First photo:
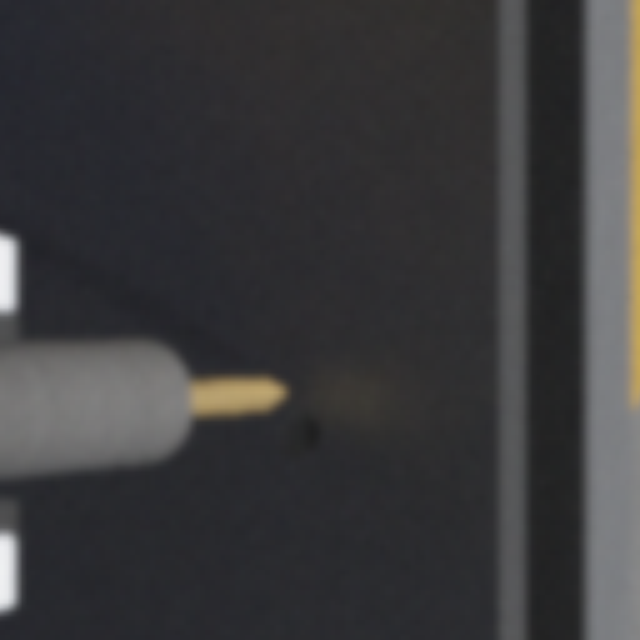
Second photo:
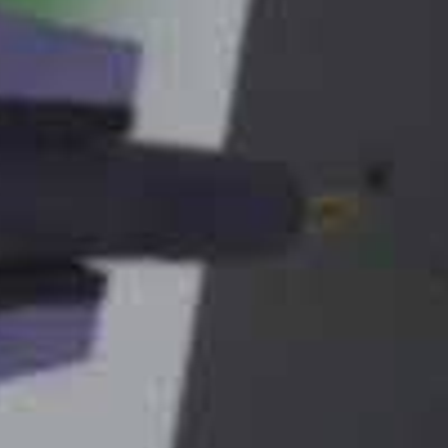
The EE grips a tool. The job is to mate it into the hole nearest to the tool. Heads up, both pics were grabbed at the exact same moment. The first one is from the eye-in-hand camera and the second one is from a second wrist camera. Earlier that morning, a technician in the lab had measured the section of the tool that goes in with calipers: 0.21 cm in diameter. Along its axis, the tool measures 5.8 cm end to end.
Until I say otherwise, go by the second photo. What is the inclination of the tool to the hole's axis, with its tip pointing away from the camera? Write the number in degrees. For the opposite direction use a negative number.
2

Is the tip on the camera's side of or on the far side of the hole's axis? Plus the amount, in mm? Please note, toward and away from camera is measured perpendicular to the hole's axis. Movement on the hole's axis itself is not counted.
Far side, 0.4 mm

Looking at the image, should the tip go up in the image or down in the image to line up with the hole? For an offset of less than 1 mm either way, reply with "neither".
Up

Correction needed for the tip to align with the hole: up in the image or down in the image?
Up

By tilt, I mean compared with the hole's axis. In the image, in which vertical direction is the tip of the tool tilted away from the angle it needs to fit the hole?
Down
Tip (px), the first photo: (284, 392)
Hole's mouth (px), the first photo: (298, 433)
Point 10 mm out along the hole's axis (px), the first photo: (229, 434)
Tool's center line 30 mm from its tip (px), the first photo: (27, 409)
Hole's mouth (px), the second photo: (382, 177)
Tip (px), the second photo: (368, 214)
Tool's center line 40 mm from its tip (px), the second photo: (81, 197)
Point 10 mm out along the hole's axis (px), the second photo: (320, 176)
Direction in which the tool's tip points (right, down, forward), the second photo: [0.51, 0.04, 0.86]
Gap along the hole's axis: 1.7 mm
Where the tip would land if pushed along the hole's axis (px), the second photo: (378, 214)
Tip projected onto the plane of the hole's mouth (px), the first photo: (295, 393)
